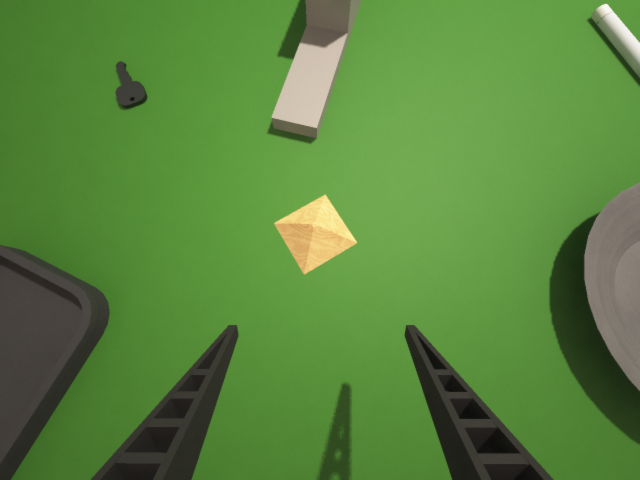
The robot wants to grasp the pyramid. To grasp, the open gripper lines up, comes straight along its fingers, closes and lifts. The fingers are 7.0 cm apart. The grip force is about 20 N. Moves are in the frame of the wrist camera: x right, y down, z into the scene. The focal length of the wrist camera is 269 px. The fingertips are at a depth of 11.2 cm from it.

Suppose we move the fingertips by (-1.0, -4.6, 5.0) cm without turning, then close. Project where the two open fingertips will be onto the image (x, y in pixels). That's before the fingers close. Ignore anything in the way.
(246, 226) and (361, 226)

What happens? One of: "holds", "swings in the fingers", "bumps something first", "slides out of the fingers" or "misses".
misses
